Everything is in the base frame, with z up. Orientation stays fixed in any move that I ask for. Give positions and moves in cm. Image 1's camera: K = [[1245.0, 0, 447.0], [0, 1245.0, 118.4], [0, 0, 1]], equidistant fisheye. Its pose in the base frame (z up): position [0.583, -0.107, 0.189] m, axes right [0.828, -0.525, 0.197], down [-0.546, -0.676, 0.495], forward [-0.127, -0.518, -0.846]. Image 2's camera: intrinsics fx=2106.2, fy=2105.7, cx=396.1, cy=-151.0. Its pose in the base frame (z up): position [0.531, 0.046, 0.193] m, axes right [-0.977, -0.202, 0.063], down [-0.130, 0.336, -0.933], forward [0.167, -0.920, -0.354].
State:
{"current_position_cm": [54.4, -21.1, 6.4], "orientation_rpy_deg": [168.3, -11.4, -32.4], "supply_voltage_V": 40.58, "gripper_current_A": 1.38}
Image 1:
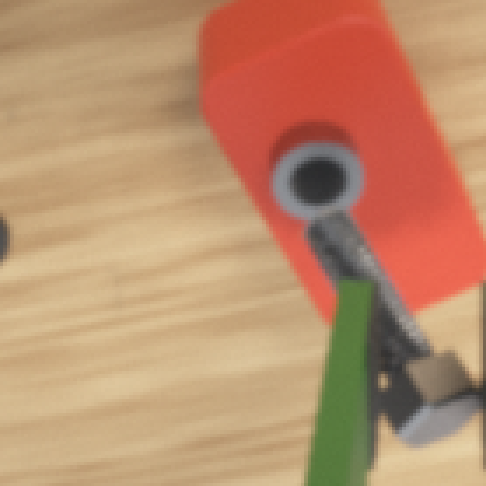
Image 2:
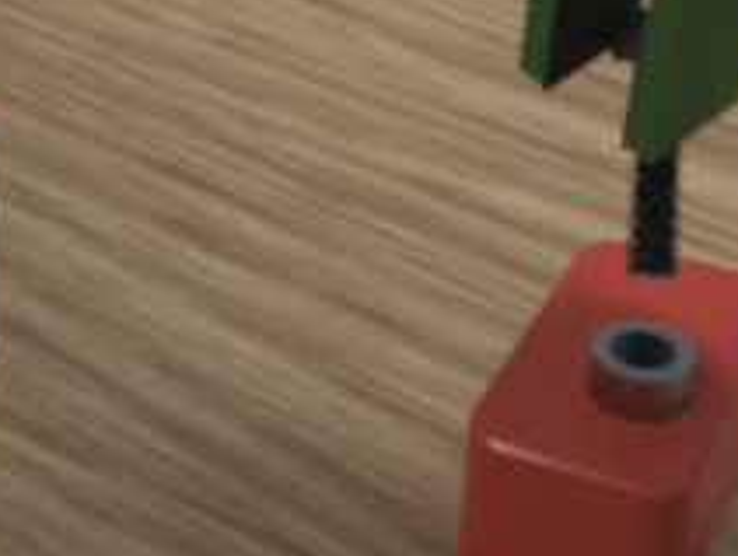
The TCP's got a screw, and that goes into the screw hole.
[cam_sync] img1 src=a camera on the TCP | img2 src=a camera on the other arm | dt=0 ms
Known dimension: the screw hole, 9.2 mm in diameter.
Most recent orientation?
[168.3, -11.4, -32.4]
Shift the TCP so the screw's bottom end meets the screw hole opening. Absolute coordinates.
[54.4, -21.1, 5.2]
